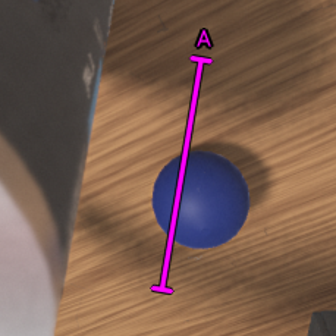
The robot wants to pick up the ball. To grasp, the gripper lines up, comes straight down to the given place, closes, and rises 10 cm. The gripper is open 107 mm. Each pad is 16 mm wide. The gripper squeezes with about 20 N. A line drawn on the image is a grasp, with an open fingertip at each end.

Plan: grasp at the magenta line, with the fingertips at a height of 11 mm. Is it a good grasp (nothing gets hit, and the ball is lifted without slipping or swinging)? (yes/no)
yes
